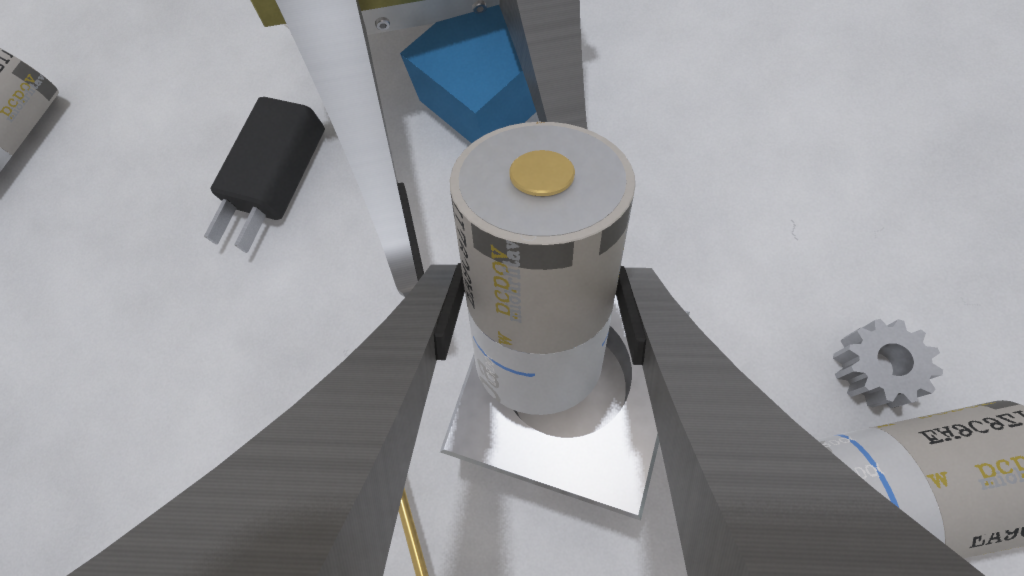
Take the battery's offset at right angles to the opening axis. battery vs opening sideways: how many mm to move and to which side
7 mm, right

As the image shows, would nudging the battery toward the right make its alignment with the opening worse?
No

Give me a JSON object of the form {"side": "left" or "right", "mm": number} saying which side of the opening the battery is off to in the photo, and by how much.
{"side": "left", "mm": 7}

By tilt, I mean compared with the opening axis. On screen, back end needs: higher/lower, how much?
Lower, 19°

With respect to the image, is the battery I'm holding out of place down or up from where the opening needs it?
up

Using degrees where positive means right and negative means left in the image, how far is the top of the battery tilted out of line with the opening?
5°
